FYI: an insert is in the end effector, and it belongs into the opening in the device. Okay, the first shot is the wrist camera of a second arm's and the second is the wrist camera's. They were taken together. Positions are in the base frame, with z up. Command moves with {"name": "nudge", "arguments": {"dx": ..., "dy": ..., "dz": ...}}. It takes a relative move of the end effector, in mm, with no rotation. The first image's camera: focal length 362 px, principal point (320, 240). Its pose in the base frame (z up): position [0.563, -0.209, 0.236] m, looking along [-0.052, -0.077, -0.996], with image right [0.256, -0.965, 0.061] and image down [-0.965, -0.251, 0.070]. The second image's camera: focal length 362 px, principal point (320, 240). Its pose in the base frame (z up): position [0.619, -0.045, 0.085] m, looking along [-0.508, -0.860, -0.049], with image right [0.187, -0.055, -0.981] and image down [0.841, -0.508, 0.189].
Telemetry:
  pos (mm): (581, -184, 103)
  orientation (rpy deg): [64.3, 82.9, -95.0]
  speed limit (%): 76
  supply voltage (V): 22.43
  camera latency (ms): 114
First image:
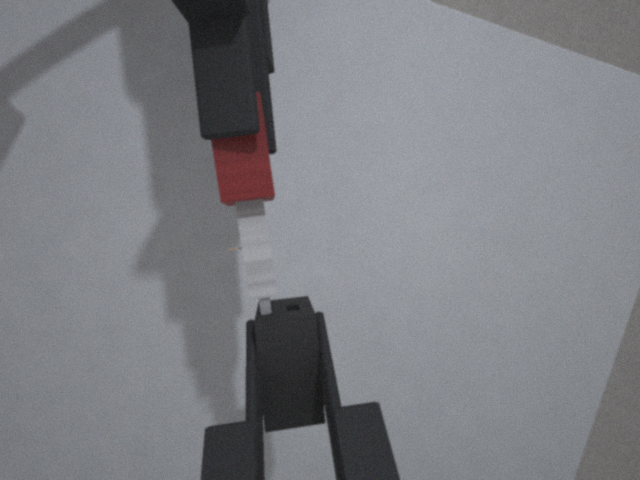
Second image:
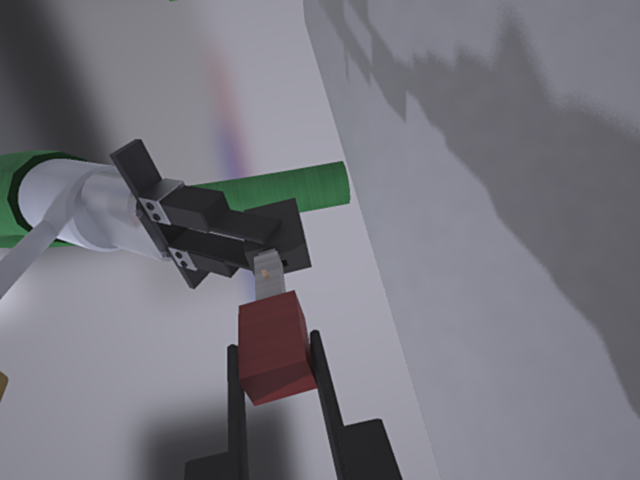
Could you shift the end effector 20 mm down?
{"name": "nudge", "arguments": {"dx": 0, "dy": 0, "dz": -20}}
